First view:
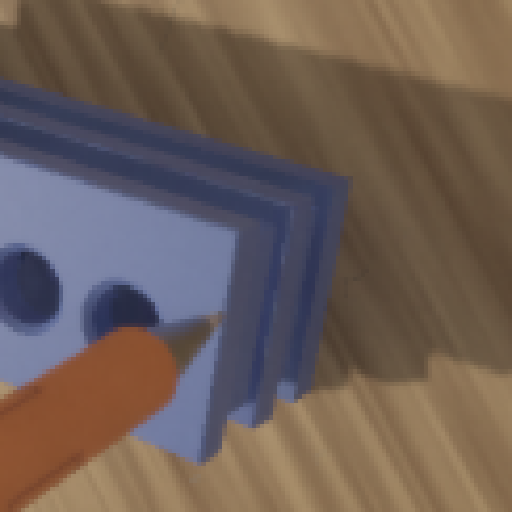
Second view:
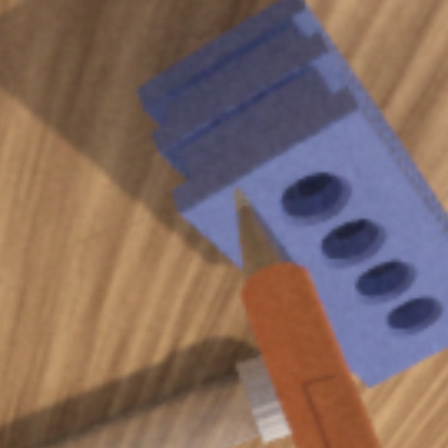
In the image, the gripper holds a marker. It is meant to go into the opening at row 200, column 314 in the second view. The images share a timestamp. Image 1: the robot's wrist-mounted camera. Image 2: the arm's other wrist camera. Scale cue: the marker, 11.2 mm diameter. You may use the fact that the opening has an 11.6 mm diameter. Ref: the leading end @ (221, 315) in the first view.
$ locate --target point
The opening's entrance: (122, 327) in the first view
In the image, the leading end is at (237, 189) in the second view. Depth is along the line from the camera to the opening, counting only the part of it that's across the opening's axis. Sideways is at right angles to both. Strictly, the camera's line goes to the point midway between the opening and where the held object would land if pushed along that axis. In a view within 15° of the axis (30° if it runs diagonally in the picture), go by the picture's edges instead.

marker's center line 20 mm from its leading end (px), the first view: (149, 362)
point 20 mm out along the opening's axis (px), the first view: (41, 367)
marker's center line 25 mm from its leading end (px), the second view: (279, 296)
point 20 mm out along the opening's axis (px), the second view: (350, 283)
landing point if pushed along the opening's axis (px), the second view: (232, 179)
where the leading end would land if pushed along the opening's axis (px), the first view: (230, 310)
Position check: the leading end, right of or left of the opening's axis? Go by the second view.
left
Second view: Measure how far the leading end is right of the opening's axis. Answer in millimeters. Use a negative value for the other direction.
-11.4
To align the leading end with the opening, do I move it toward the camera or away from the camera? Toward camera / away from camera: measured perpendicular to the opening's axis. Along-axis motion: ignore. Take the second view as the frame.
away
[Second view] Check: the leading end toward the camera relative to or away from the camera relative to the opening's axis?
toward
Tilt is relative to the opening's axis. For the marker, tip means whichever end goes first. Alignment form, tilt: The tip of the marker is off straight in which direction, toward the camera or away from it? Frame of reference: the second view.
The tip is off straight by 3° away from the camera.
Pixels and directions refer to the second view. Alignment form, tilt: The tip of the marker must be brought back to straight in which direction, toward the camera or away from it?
The tip must be brought back 3° toward the camera.
